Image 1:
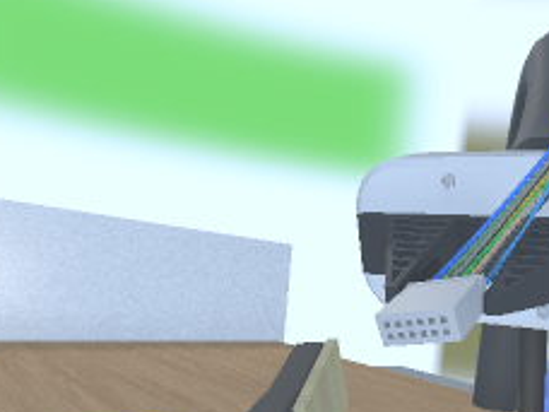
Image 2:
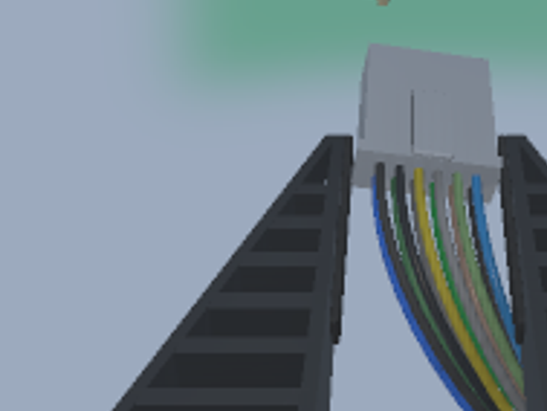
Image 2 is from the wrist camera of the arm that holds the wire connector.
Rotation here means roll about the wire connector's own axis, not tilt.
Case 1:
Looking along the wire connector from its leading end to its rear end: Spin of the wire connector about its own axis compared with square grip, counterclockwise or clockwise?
Counterclockwise
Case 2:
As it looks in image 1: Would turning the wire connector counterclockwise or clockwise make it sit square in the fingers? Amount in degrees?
Clockwise, 11°
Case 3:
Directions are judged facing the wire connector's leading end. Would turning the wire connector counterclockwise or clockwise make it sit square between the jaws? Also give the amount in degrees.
Clockwise, 11°
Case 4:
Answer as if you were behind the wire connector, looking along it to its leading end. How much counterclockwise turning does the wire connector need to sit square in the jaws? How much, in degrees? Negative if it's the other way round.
11
